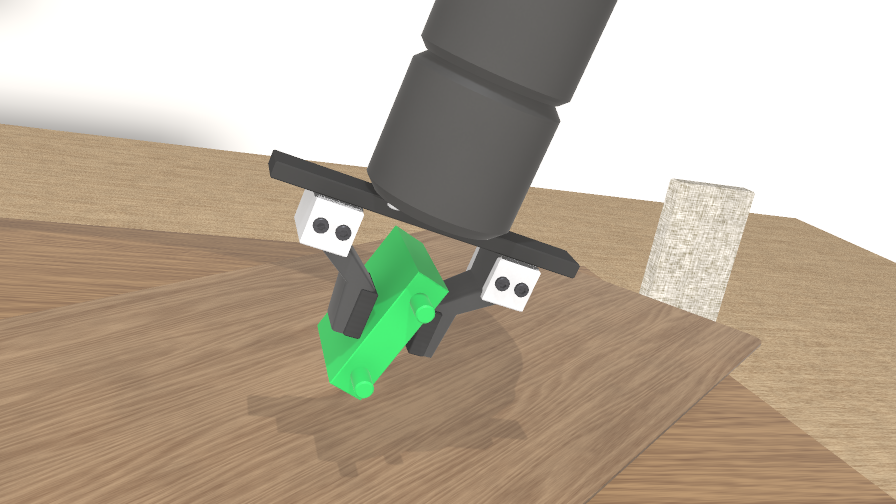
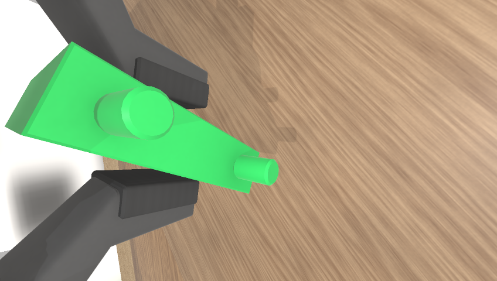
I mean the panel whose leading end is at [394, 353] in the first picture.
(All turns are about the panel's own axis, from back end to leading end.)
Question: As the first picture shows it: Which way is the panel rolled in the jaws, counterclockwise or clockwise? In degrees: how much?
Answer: Clockwise, 15 deg
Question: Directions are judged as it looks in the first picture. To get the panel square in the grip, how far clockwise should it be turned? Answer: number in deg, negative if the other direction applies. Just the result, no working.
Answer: -15
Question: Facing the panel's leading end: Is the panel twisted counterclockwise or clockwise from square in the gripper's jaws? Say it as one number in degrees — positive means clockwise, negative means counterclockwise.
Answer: +15
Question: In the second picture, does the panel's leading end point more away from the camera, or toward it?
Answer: Toward
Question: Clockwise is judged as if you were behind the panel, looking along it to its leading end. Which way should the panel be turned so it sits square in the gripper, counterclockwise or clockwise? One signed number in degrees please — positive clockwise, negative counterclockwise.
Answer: +15
